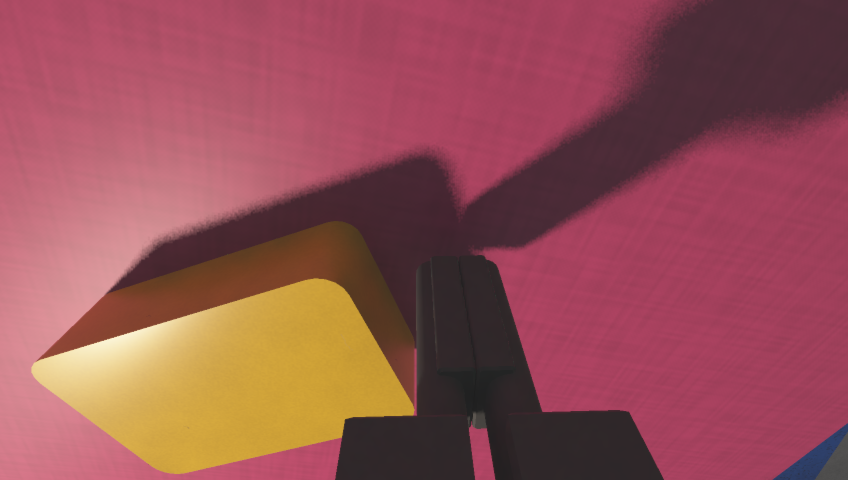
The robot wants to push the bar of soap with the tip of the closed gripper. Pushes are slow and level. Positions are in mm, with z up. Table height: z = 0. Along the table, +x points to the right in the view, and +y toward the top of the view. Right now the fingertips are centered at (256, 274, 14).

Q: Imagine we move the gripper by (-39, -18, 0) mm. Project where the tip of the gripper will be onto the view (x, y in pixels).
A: (323, 333)

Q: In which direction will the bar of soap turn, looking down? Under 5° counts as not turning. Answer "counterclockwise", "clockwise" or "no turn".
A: no turn

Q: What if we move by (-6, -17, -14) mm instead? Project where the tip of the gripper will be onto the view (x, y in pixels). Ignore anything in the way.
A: (432, 298)
